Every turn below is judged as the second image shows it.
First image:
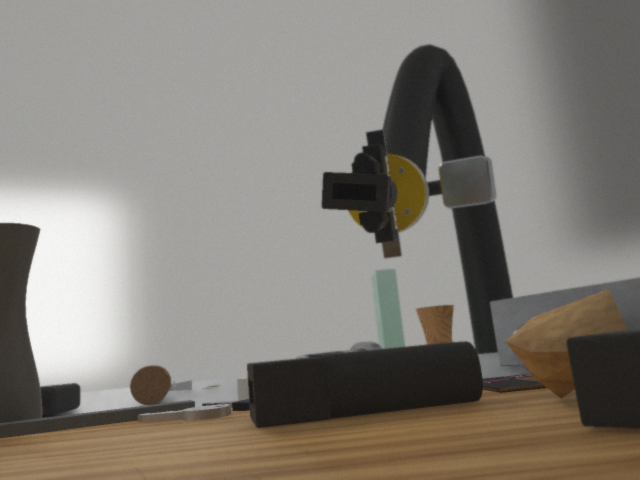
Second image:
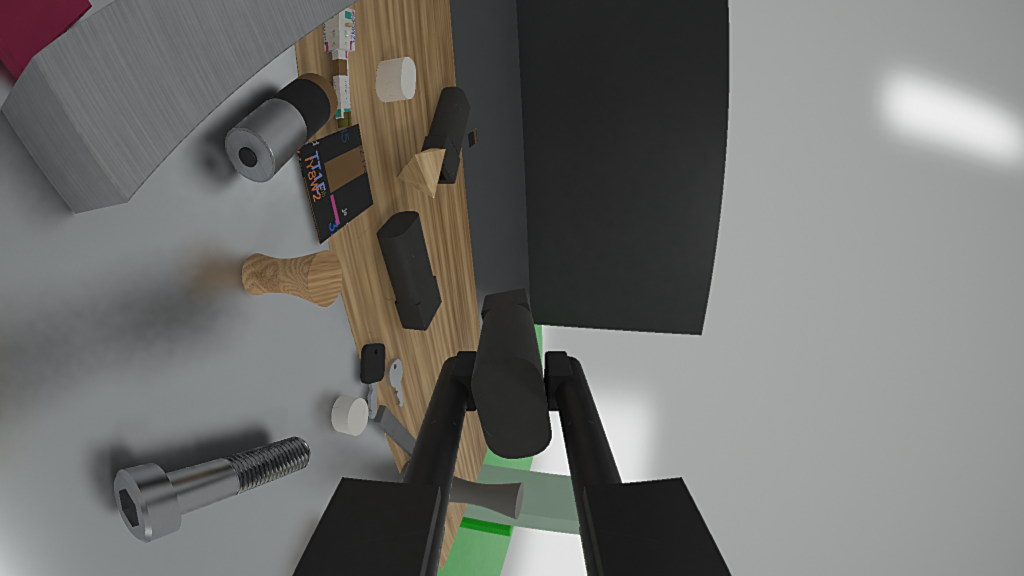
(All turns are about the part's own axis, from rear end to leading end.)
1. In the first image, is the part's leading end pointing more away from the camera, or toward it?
Toward
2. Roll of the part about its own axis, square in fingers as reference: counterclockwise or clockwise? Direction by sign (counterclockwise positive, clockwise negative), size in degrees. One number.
+11.2
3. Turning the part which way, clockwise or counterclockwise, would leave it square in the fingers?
Clockwise
